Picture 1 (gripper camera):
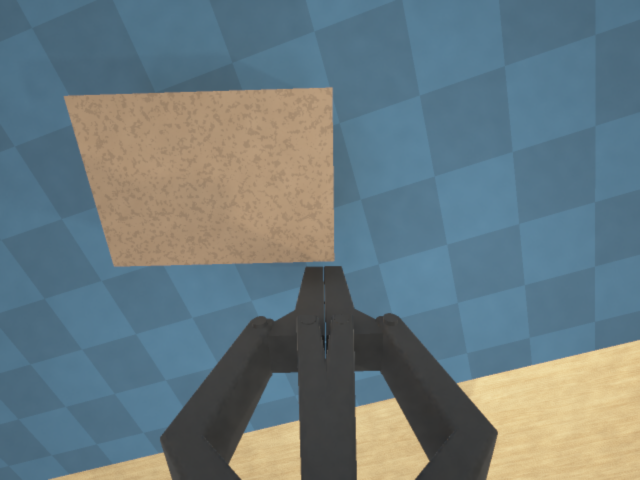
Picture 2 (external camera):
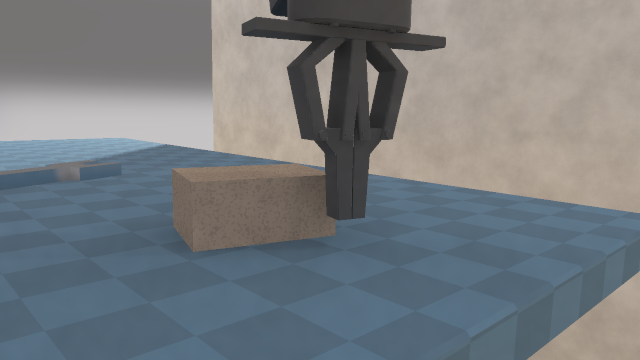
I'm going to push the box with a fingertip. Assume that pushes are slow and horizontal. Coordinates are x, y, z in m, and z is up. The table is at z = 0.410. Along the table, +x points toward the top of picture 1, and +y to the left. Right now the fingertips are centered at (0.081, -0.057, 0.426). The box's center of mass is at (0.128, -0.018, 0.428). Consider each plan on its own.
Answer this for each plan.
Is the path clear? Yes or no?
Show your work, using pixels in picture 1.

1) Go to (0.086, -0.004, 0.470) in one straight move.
Path of the gripper's tip: (323, 279) to (158, 330)
Height above the table: 0.016 m to 0.060 m
Nothing is in the way.
Answer: Yes

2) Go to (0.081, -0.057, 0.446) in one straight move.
Path of the gripper's tip: (323, 279) to (324, 302)
Height above the table: 0.016 m to 0.036 m
Nothing is in the way.
Answer: Yes
